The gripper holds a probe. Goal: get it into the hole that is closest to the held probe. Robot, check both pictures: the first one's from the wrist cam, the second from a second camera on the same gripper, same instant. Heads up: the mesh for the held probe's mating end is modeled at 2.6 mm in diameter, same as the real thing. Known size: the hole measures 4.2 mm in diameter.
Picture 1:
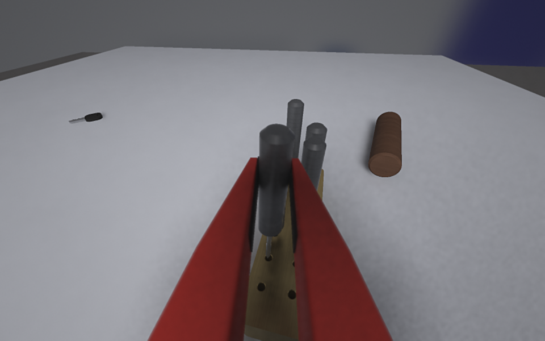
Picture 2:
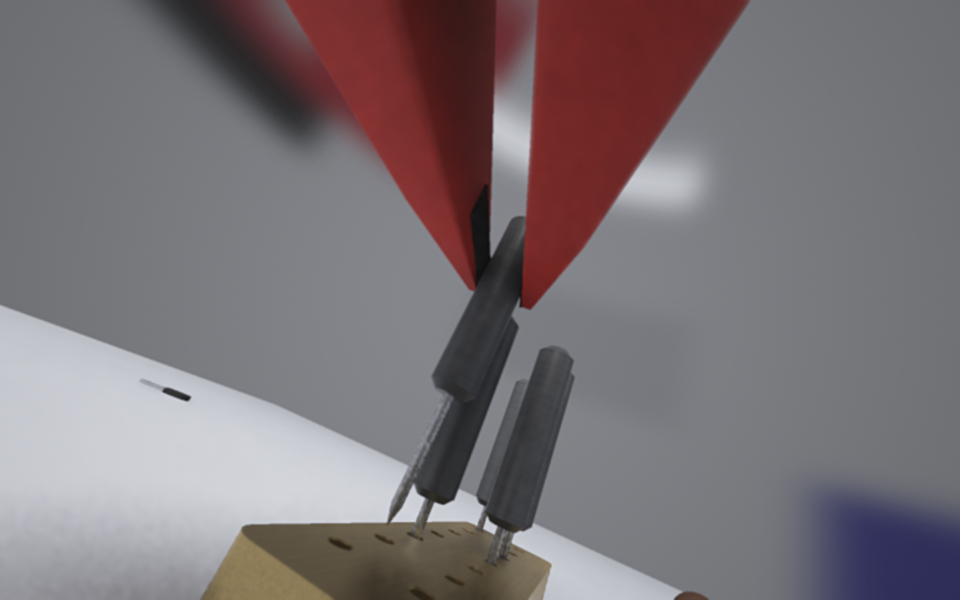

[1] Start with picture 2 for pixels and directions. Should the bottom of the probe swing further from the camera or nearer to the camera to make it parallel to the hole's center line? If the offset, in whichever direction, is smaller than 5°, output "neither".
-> neither
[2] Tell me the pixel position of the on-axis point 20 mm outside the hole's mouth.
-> (426,442)
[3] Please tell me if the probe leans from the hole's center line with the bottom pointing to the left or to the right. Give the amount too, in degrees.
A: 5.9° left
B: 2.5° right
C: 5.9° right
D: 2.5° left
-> D
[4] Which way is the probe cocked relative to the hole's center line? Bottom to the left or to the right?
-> Left
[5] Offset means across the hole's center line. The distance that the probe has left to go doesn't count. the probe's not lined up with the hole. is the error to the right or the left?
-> to the left
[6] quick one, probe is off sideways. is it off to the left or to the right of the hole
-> to the left
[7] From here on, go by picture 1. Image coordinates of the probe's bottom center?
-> (267,257)
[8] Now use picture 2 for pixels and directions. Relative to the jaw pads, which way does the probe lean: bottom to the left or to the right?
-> Left
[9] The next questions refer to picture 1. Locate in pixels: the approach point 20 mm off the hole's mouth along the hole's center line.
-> (268,238)
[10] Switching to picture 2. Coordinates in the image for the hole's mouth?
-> (384,539)
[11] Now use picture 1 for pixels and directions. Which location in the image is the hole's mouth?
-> (268,257)
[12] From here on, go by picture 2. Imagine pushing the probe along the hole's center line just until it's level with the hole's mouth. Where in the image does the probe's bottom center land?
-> (380,539)
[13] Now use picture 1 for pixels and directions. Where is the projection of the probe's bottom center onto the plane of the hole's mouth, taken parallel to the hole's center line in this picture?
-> (267,260)
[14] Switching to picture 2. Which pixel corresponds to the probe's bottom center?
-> (387,524)
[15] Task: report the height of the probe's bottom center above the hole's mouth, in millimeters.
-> 3 mm
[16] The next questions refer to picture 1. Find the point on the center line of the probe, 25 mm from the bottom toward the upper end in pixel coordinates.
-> (269,232)
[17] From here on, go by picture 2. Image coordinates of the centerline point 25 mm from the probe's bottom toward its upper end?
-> (442,409)
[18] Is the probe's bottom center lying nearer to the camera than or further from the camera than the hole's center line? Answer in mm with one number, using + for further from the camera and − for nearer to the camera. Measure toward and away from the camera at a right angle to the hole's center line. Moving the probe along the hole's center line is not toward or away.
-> -2
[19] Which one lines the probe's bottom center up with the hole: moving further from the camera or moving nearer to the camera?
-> Further
